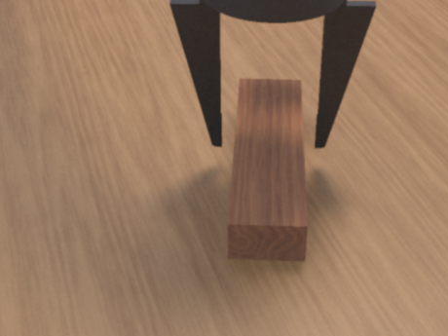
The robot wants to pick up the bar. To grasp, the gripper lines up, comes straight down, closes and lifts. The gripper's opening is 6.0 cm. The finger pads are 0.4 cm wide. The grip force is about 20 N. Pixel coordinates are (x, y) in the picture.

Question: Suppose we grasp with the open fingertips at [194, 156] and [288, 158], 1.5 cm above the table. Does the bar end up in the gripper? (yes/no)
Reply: no
